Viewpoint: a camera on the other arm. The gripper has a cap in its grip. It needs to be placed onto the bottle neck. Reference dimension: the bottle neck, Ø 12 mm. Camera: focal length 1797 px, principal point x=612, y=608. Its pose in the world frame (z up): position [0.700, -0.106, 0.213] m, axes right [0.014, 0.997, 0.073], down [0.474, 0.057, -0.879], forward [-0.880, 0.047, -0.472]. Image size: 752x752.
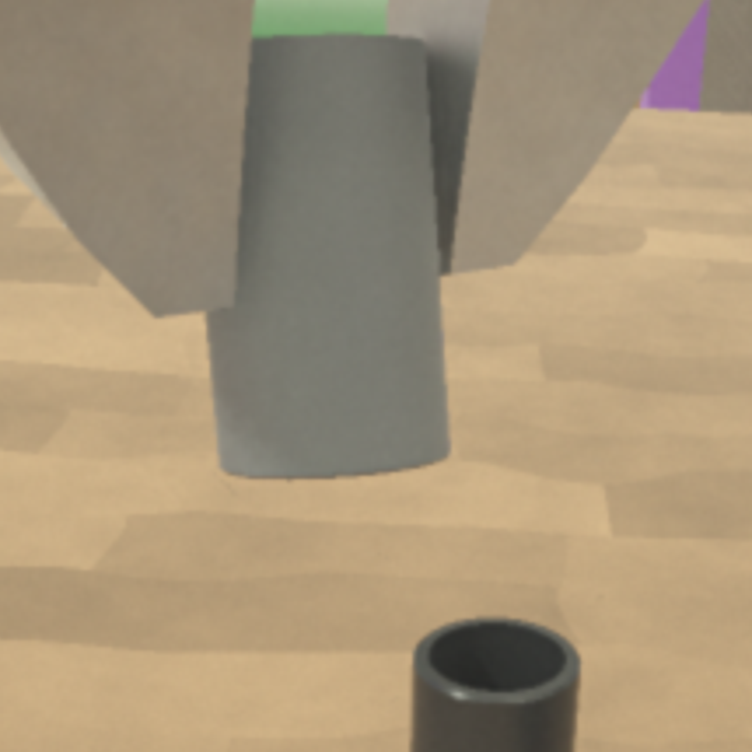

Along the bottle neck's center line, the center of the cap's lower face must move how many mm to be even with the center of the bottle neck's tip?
10 mm

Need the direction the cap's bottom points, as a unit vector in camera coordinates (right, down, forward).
[0.04, 0.97, 0.22]

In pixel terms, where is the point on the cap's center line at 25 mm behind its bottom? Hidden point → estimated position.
x=307, y=103

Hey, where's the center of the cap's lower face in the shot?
x=336, y=462

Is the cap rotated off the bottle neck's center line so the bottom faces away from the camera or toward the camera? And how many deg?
toward, 16.0 degrees

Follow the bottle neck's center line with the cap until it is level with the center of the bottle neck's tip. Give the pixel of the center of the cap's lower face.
x=336, y=586

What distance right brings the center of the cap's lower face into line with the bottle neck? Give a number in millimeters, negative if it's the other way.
12

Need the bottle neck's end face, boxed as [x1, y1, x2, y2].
[412, 615, 581, 700]

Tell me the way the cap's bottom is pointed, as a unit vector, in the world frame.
[0.27, 0.11, -0.96]

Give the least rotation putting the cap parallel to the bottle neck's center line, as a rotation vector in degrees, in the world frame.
[-6, 16, 0]

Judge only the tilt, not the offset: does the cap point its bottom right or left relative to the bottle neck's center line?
right

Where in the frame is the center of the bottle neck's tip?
x=497, y=656

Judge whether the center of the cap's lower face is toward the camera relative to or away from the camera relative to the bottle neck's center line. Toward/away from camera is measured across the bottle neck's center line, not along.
away

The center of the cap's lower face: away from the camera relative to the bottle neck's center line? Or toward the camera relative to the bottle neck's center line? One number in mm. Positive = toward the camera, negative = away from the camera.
-10

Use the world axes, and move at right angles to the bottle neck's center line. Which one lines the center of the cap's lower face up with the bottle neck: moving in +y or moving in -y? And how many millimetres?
+y, 12 mm
